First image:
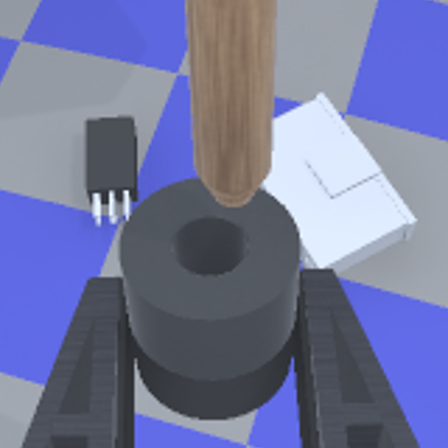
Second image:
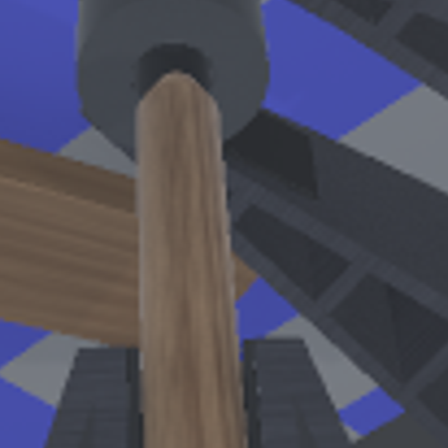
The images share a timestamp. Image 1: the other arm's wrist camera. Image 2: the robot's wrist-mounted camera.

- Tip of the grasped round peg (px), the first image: (233, 193)
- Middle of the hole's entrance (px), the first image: (209, 244)
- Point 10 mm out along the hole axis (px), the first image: (207, 188)
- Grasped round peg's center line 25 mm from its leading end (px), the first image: (231, 22)
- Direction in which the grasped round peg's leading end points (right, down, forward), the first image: [0.04, 0.52, 0.85]
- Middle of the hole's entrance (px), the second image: (172, 77)
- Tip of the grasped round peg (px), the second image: (176, 88)
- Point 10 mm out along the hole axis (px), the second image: (175, 129)
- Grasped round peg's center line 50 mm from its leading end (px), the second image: (194, 433)
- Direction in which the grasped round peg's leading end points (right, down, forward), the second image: [-0.05, -0.76, 0.65]
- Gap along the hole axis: 7.1 mm
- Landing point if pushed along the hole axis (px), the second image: (174, 52)
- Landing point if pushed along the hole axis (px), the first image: (233, 232)
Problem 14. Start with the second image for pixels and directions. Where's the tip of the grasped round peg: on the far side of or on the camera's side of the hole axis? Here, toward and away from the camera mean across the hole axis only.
Camera's side
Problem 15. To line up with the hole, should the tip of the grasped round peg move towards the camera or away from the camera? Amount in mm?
Away, 3.3 mm
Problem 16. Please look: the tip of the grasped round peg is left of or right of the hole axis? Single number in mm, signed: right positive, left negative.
0.3
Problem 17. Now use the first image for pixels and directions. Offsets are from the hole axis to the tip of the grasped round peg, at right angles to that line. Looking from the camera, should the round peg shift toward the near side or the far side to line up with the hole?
Near side
